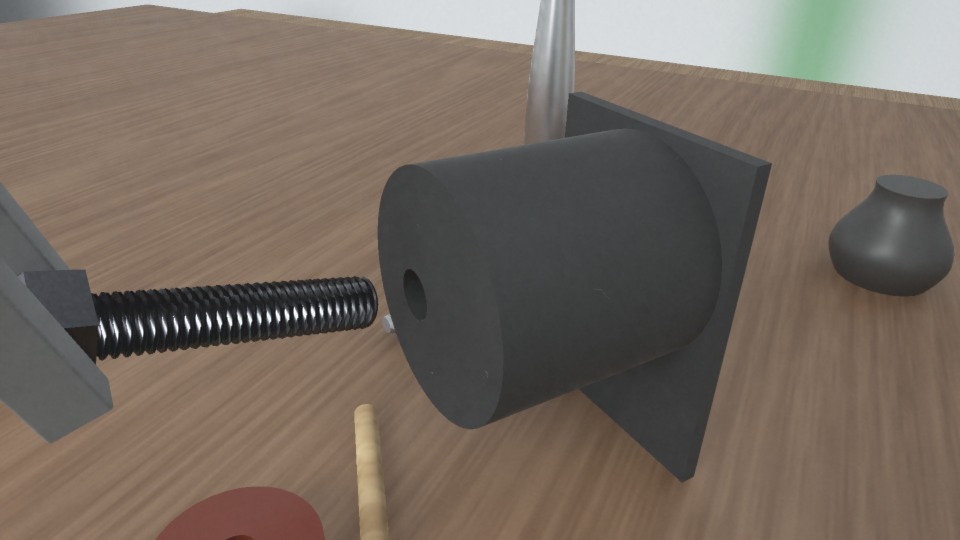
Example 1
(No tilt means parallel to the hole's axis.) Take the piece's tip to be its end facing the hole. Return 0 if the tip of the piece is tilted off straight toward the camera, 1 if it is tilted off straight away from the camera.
1

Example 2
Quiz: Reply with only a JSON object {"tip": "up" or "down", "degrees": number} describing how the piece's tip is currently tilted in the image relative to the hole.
{"tip": "down", "degrees": 8}

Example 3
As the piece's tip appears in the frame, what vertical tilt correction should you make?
Tip tilted up

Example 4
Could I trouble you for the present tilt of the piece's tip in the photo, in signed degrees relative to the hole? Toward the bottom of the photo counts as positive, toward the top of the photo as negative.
+8°

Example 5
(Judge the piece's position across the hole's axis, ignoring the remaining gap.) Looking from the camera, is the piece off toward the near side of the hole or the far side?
Far side

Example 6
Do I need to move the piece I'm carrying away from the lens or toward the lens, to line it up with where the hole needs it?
I need to move it toward the lens.

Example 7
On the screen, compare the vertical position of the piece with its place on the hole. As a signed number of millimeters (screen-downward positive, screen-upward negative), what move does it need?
+1.4 mm

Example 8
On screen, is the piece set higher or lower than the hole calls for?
higher
